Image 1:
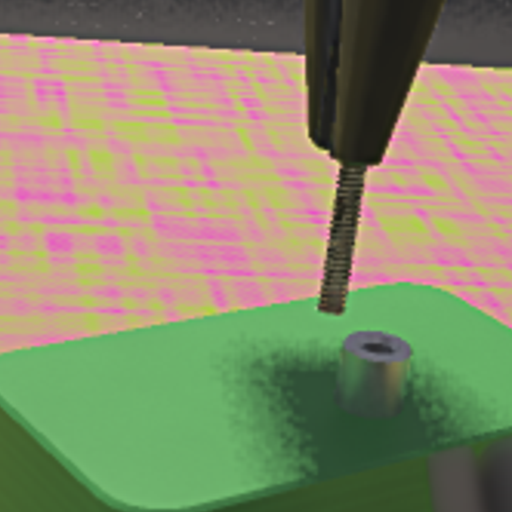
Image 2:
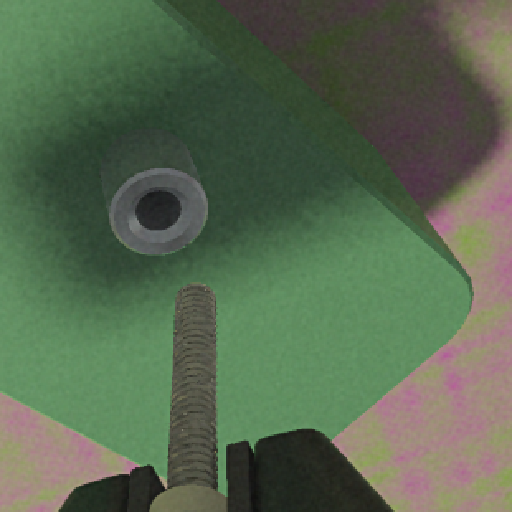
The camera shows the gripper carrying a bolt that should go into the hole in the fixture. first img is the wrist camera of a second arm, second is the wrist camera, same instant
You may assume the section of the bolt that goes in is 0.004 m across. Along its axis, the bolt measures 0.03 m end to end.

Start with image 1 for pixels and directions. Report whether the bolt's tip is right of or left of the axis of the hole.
Left
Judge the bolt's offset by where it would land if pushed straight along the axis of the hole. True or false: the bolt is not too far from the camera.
True
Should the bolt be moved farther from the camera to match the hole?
Yes
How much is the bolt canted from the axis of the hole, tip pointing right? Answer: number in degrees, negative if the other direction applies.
0
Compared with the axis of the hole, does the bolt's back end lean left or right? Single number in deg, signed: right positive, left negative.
0
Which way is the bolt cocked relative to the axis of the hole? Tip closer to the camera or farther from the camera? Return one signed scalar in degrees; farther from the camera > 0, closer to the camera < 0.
-11
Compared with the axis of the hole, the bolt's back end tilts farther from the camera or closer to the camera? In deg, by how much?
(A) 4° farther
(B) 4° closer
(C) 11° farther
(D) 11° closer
C
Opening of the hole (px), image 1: (378, 344)
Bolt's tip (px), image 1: (330, 311)
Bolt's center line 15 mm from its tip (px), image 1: (347, 202)
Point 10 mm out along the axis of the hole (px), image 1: (389, 277)
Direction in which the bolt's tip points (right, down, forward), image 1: [-0.14, 0.97, 0.21]
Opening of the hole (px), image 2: (159, 215)
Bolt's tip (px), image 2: (196, 298)
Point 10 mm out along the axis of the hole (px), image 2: (176, 273)
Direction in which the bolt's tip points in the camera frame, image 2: [0.00, -0.61, 0.79]
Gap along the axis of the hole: 5 mm
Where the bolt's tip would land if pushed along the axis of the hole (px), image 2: (187, 272)
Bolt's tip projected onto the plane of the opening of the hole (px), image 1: (326, 342)
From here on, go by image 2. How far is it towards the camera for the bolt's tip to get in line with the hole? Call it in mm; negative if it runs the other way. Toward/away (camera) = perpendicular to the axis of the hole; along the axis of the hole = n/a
7
